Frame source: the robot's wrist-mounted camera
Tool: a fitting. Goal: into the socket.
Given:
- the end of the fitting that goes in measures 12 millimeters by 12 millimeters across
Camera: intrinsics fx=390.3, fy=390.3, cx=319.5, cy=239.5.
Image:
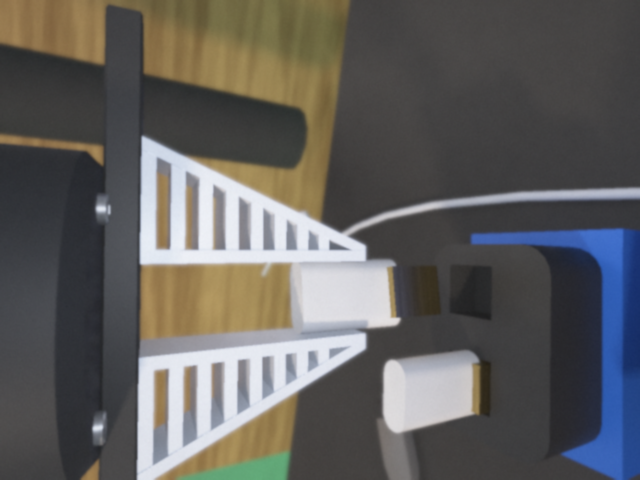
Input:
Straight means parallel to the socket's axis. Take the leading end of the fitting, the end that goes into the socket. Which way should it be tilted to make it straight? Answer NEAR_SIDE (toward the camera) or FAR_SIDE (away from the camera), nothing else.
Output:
FAR_SIDE
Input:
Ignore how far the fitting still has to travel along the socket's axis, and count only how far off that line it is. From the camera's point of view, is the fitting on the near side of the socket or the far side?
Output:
The far side.
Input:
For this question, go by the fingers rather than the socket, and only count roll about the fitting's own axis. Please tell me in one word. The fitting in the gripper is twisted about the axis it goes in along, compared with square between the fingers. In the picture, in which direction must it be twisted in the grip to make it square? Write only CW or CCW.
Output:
CW
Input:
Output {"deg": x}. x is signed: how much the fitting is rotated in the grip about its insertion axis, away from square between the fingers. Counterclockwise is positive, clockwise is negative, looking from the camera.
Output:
{"deg": 8}
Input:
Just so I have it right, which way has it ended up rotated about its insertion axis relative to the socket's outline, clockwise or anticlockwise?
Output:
Anticlockwise
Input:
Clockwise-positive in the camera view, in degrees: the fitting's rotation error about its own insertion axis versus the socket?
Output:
-8°
